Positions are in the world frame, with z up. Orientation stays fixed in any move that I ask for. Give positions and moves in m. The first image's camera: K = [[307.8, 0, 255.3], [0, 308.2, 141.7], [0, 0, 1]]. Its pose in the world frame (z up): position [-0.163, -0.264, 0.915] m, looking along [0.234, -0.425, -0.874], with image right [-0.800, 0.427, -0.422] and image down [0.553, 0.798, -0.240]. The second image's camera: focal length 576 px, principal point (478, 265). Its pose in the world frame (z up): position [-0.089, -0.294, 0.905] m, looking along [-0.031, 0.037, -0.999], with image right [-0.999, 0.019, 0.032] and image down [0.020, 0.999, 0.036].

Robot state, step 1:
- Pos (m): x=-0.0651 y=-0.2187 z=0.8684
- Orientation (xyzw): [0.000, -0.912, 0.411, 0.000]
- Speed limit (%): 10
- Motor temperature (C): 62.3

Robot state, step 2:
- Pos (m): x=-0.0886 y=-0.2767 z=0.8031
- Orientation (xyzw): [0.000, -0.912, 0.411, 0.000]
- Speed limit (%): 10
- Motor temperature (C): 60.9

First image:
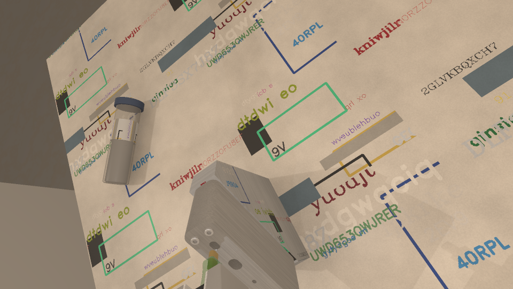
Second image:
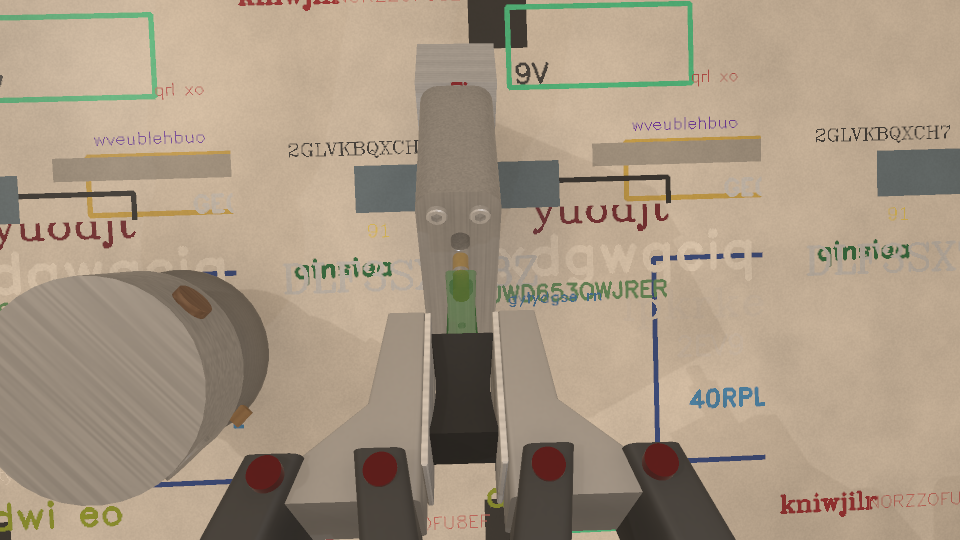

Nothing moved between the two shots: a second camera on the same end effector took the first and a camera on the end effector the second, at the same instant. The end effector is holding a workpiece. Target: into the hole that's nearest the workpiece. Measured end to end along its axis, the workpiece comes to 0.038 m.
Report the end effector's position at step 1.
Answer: x=-0.0651 y=-0.2187 z=0.8684
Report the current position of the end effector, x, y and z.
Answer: x=-0.0886 y=-0.2767 z=0.8031
